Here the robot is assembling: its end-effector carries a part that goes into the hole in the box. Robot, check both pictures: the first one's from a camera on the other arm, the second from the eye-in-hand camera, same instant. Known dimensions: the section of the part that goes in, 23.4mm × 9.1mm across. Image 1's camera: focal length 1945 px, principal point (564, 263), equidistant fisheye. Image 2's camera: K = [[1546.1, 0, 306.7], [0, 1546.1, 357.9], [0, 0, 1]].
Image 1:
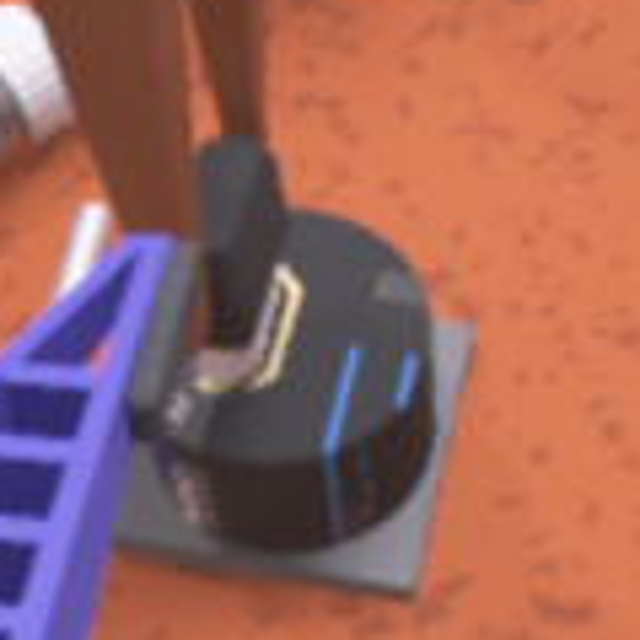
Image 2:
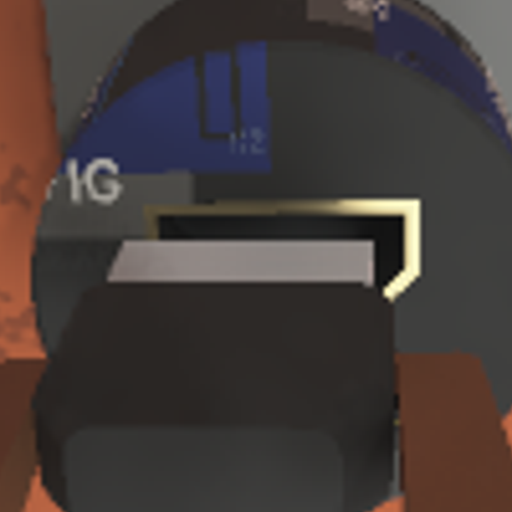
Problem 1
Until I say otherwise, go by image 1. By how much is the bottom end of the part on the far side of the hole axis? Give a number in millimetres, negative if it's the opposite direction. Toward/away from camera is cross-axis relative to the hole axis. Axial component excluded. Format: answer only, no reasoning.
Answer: -2.7

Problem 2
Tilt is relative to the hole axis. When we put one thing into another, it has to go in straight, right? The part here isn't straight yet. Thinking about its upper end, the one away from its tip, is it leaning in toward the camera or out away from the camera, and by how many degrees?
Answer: In toward the camera, 2 degrees.

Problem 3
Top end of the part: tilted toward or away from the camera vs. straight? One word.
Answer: toward
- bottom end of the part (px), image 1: (245, 323)
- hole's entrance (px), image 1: (252, 326)
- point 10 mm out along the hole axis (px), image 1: (246, 292)
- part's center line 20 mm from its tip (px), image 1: (229, 255)
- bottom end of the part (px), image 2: (250, 283)
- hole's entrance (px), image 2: (283, 260)
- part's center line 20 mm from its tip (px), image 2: (228, 379)
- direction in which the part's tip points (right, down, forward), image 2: [0.06, -0.44, 0.89]
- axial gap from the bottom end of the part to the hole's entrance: 5.2 mm
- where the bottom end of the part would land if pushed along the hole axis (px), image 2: (253, 261)
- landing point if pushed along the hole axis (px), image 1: (248, 341)

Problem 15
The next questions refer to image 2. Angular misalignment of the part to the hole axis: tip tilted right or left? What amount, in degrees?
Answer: 3° right

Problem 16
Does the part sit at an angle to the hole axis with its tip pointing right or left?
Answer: right
